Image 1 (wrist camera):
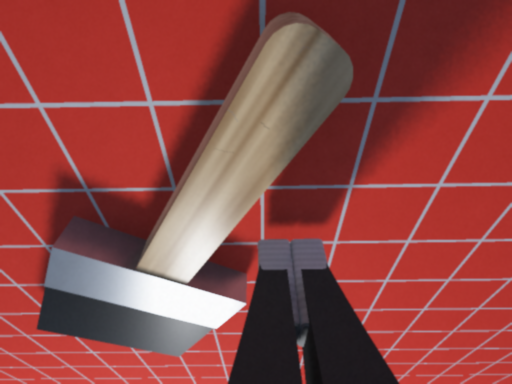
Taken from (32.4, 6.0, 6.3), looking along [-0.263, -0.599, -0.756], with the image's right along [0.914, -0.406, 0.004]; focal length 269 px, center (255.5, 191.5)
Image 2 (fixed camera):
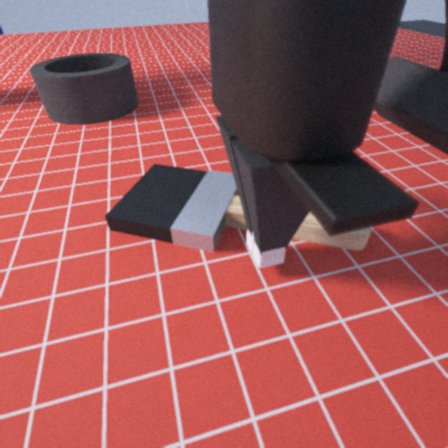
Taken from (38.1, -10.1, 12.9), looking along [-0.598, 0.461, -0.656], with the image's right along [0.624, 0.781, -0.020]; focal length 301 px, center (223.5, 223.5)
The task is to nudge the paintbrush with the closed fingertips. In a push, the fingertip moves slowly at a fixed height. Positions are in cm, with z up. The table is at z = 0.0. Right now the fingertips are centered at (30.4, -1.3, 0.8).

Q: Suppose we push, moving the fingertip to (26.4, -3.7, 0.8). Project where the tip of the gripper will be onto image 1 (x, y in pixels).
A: (219, 307)

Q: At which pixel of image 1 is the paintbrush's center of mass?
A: (156, 276)

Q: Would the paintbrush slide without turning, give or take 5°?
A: No.
